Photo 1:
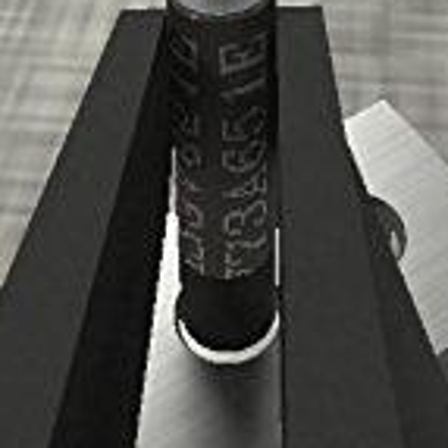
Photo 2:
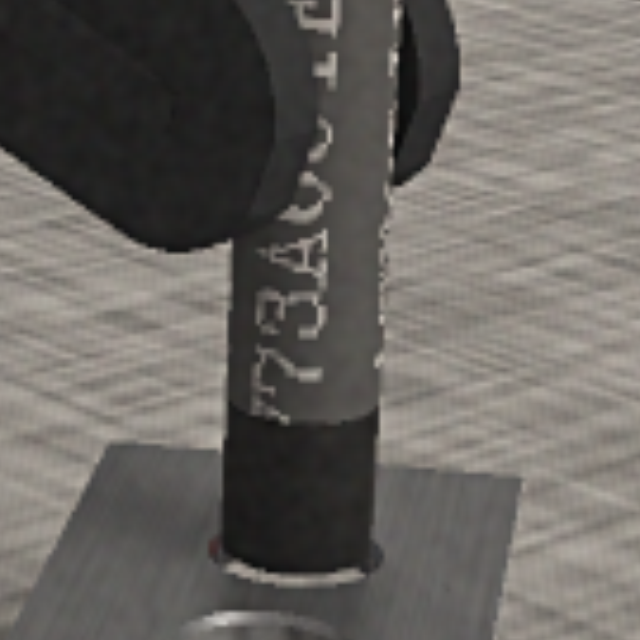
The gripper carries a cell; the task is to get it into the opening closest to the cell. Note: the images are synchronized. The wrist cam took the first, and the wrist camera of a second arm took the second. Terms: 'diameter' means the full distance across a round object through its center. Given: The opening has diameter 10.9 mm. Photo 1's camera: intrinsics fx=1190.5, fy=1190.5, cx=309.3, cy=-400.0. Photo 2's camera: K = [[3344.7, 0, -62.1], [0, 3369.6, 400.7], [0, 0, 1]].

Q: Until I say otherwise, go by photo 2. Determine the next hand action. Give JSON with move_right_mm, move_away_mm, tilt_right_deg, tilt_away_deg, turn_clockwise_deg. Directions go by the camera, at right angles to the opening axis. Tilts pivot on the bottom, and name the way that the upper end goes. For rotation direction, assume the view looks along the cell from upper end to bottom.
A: {"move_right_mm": 0.0, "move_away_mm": 0.0, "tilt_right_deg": 0, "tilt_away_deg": 0, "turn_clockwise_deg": 0}
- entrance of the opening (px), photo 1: (229, 310)
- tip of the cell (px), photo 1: (229, 309)
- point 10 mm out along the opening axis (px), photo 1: (227, 243)
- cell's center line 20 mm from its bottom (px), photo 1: (225, 170)
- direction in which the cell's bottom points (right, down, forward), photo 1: [-0.01, 0.93, 0.37]
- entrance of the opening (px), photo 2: (295, 551)
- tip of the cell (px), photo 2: (295, 549)
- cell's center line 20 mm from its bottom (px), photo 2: (308, 272)
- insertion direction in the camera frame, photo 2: [-0.01, 0.94, 0.34]
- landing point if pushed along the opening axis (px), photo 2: (295, 551)
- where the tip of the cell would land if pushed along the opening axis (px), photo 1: (229, 310)
